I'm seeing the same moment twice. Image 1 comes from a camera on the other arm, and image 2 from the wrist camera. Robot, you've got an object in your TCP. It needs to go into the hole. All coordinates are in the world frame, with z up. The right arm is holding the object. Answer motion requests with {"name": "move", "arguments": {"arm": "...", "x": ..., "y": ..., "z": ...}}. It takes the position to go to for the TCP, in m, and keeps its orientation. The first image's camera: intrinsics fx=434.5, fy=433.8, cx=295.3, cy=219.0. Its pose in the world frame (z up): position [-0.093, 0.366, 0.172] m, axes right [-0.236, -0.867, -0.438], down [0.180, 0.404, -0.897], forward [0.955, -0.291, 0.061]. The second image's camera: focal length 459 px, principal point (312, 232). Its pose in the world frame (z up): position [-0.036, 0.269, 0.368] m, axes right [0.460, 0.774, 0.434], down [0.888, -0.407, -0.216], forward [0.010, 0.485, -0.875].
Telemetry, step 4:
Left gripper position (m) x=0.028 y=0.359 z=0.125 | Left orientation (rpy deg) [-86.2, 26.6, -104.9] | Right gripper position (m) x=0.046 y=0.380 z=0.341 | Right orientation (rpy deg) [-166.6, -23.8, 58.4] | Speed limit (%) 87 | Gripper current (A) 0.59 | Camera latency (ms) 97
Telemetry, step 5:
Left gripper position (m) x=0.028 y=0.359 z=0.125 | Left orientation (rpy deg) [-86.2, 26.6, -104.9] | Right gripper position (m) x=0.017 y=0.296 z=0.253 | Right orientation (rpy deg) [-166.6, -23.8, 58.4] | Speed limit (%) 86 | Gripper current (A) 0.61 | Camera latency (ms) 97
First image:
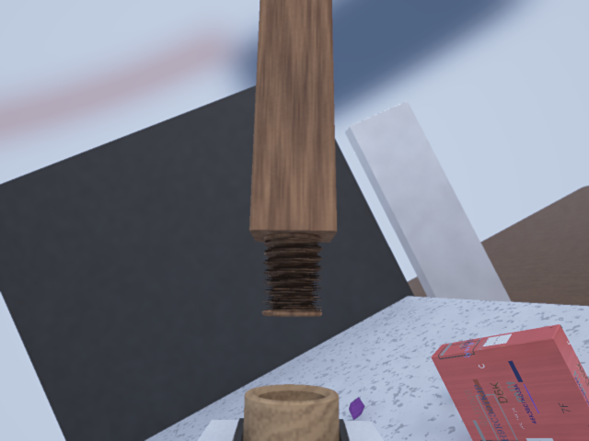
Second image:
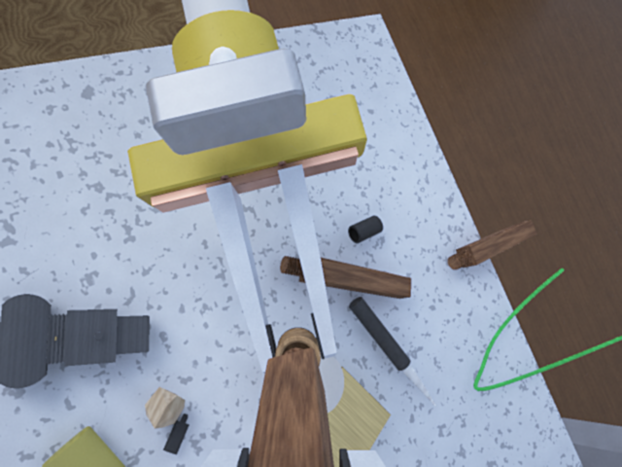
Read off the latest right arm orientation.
[-166.6, -23.8, 58.4]

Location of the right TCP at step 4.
x=0.046 y=0.380 z=0.341
